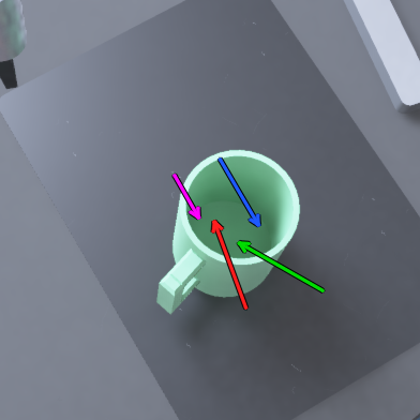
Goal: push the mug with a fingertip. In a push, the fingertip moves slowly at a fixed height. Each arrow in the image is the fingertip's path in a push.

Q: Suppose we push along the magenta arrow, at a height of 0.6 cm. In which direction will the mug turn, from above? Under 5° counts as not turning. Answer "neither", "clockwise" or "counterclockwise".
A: neither
